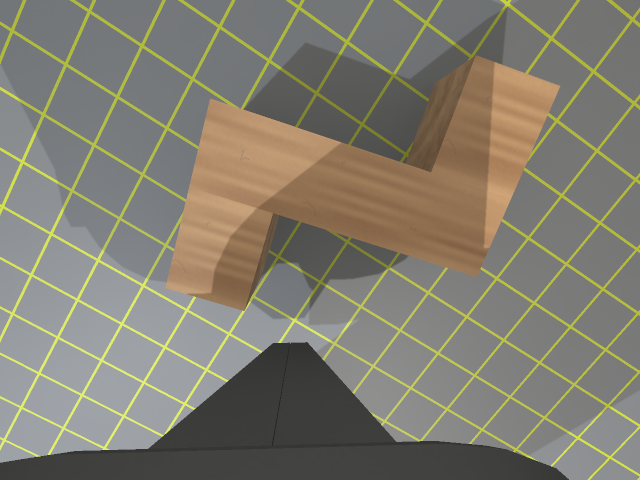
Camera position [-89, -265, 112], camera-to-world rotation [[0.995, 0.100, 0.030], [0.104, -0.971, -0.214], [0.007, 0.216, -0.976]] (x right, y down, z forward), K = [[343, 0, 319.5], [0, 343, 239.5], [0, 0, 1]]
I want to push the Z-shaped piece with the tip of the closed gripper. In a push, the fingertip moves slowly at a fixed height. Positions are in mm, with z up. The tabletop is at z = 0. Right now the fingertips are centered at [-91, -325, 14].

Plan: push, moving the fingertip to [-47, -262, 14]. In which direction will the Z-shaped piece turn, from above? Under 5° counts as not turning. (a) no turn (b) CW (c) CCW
c
